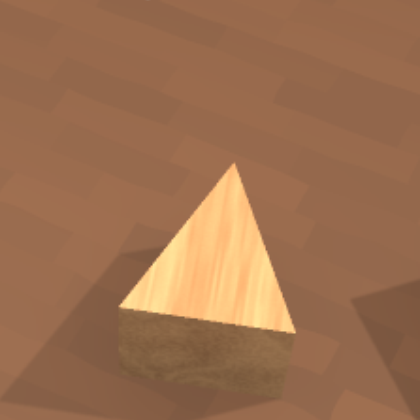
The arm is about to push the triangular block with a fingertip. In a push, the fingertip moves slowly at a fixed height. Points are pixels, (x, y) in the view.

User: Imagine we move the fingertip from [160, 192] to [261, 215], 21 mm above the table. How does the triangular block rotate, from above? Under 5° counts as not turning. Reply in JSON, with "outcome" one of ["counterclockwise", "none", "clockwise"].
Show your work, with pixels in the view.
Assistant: In the view, it goes mostly right.
The center of mass is at [212, 300]. Projected to the push's height, it's at [213, 294].
The push's line passes above the center of mass.
Pushing right, above the center of mass, turns it clockwise.
Answer: {"outcome": "clockwise"}
